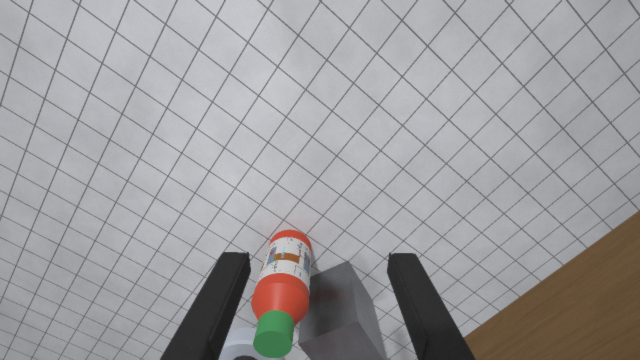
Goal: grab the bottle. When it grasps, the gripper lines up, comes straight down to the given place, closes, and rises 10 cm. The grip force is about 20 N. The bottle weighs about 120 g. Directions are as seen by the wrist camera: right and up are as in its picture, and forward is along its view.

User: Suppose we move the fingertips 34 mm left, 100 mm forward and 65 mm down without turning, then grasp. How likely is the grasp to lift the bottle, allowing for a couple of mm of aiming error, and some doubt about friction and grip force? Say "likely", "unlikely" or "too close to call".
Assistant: unlikely

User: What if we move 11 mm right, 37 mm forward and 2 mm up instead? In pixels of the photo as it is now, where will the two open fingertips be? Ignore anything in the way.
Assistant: (291, 233) and (389, 234)

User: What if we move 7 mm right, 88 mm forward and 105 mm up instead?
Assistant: (294, 78) and (365, 78)
